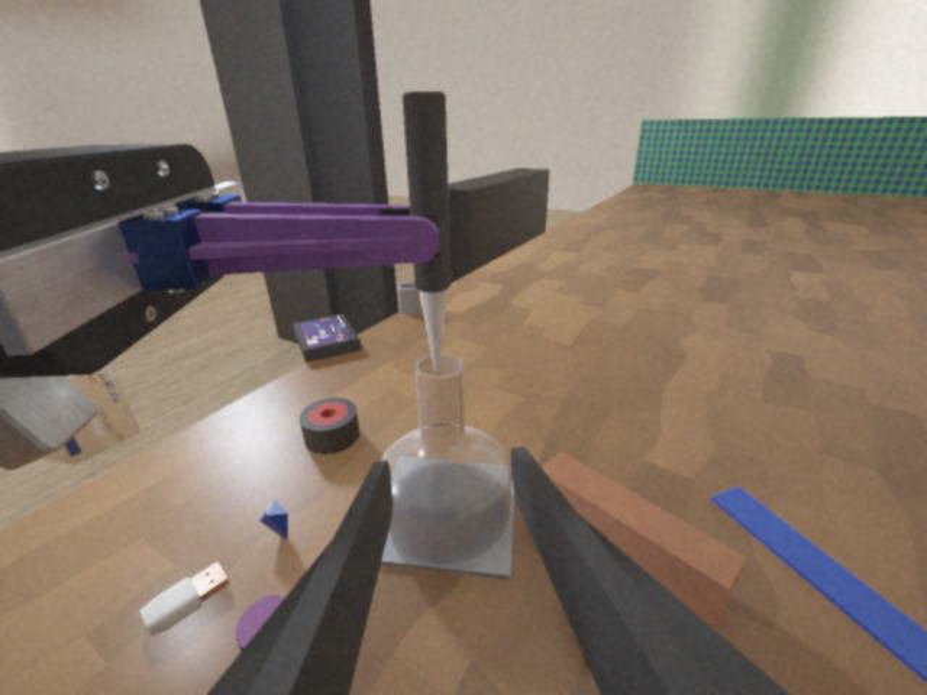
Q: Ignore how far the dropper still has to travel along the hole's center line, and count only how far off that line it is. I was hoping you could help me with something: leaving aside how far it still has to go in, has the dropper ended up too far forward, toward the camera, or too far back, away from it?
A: forward

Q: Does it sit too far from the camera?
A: No.

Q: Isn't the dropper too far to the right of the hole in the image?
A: No

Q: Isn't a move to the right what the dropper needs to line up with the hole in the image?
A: Yes

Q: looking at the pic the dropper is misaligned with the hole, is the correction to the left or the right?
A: to the right
